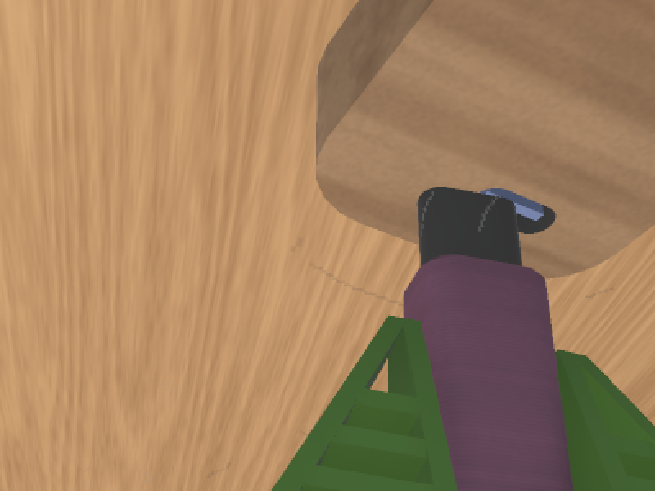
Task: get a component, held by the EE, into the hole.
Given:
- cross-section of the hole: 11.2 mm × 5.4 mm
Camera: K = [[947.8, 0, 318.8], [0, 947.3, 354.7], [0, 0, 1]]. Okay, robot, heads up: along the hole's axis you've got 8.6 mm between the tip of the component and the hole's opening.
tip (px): (466, 204)
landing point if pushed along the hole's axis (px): (460, 144)
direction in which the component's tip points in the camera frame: [0.01, -0.86, 0.50]
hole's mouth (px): (513, 211)
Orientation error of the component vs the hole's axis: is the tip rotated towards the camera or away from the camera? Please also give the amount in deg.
2 degrees towards
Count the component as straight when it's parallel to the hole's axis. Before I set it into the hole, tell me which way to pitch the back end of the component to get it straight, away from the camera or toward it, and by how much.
Toward the camera by 2°
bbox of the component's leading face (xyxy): [417, 185, 515, 223]
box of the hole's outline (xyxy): [470, 188, 555, 234]
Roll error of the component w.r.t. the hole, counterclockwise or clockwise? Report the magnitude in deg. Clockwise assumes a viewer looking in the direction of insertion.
14 degrees counterclockwise
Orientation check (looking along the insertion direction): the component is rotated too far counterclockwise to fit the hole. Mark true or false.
True
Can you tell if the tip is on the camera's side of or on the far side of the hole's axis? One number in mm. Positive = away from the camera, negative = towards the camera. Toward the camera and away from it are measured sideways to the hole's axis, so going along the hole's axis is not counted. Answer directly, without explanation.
-12.6
